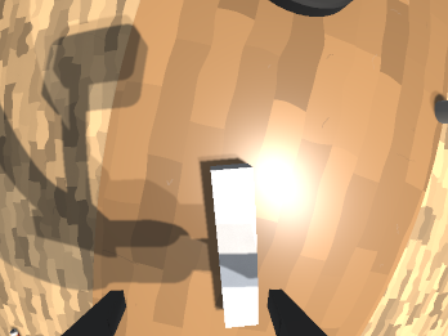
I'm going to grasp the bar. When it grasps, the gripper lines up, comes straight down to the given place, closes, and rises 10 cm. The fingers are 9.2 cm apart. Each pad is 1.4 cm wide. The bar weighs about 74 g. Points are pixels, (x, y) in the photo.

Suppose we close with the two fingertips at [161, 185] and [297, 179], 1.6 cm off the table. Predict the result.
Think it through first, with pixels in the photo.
Way in: clear.
The fingers overlap it by 0.9 cm from their tips.
Width at the pads: 2.6 cm
Once gripped, the pads press on it head-on.
Weight: about 74 g
Center of mass: [236, 250], 5.2 cm horizontally from the middle of where it's gripped
The pads can hold that.
Answer: It's held firmly, and lifts cleanly.
